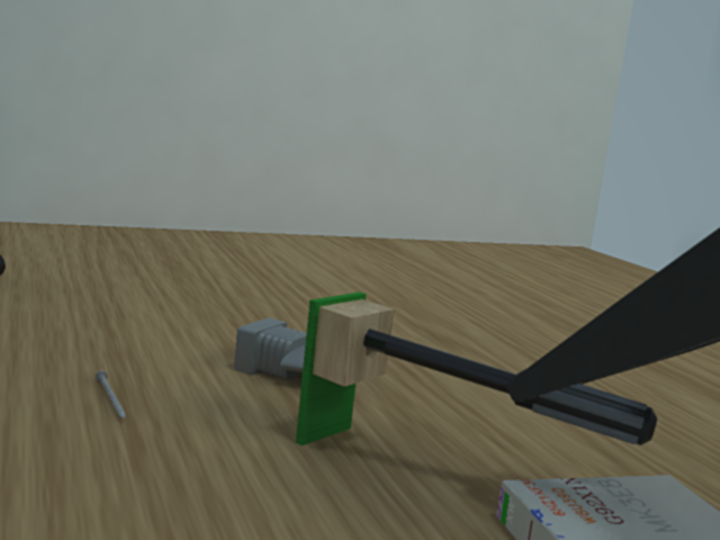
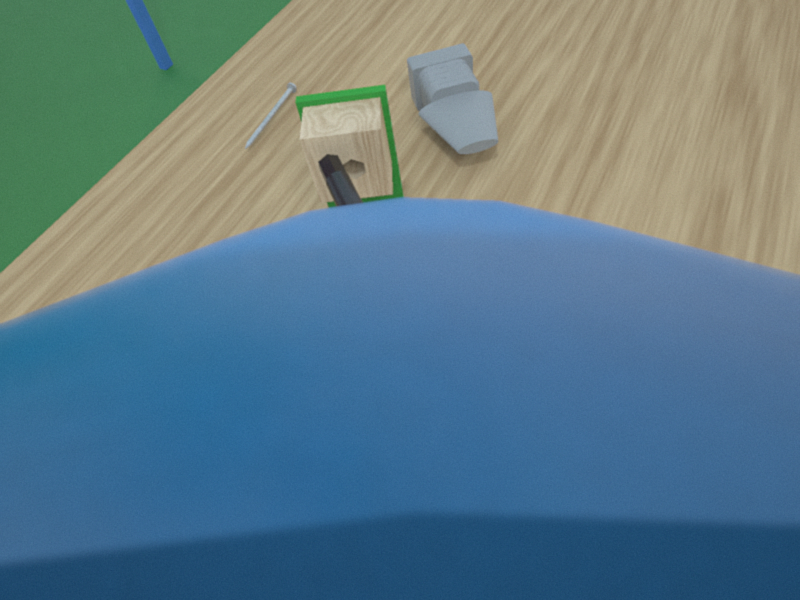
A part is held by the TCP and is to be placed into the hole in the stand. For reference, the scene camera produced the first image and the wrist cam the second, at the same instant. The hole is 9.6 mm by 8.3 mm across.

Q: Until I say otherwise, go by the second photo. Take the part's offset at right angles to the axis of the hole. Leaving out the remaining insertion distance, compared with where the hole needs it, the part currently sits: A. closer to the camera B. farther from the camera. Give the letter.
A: A

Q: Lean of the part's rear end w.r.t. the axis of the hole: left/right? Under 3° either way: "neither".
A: Right

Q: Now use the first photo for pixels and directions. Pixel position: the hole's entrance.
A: (372, 348)

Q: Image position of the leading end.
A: (366, 337)

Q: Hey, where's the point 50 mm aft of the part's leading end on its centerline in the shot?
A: (479, 373)

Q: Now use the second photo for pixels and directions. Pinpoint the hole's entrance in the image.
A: (353, 169)

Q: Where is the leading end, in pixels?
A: (328, 162)

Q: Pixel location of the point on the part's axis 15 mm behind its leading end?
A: (342, 190)

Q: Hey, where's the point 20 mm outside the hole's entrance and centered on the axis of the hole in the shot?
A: (352, 207)

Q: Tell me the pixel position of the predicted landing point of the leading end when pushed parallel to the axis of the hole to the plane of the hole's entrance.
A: (328, 157)

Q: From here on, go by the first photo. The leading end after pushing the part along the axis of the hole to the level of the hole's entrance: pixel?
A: (362, 336)
